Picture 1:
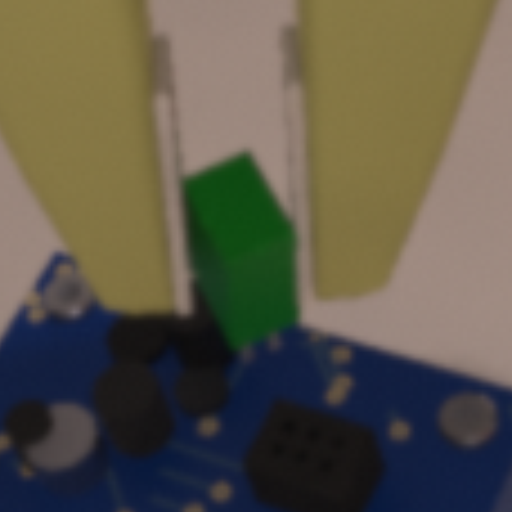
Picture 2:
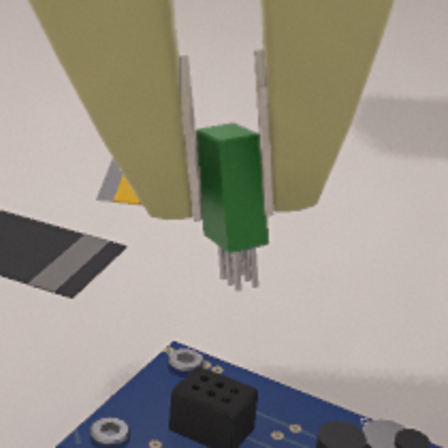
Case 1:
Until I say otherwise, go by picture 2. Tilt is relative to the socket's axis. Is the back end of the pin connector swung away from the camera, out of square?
Yes
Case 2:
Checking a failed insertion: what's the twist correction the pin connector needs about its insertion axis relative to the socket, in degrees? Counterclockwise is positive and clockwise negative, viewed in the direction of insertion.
38°
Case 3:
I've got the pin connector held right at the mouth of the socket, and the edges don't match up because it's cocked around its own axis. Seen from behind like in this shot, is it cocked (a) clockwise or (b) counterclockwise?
a
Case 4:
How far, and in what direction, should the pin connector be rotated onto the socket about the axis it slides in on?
38 degrees counterclockwise
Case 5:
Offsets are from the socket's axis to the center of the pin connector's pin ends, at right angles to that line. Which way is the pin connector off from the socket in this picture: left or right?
right
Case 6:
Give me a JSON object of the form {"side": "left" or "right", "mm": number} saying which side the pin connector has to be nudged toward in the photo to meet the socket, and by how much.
{"side": "left", "mm": 2}
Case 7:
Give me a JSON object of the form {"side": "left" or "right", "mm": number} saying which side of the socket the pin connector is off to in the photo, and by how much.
{"side": "right", "mm": 2}
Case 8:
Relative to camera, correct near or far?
Far
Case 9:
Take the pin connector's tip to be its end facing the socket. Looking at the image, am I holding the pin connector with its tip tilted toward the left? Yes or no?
No
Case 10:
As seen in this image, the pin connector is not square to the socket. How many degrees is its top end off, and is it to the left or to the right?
10 degrees, to the left
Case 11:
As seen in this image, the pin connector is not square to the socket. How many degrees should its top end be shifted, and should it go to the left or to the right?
10 degrees, to the right
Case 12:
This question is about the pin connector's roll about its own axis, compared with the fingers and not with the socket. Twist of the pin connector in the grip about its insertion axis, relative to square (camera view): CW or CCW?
CCW
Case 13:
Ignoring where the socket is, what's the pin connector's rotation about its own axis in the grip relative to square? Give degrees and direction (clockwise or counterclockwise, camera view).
23° counterclockwise
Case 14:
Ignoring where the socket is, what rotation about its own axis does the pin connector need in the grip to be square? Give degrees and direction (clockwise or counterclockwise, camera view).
23° clockwise
